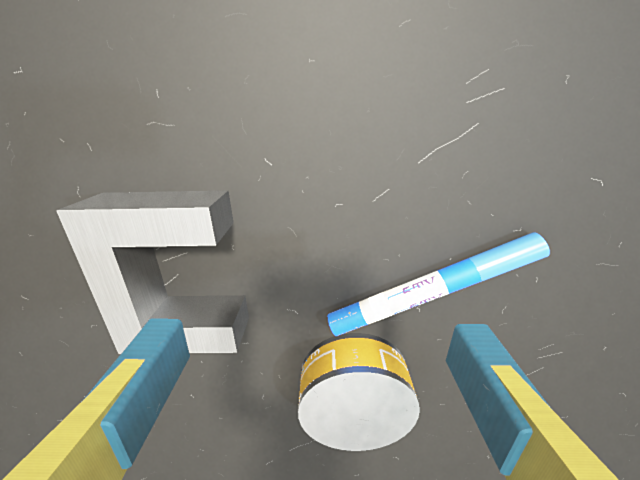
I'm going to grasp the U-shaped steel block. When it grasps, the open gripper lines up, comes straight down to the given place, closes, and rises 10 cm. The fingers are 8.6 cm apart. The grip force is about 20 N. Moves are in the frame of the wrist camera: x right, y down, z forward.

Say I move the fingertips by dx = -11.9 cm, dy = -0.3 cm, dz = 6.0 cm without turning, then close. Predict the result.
The fingers miss it, and close on air.
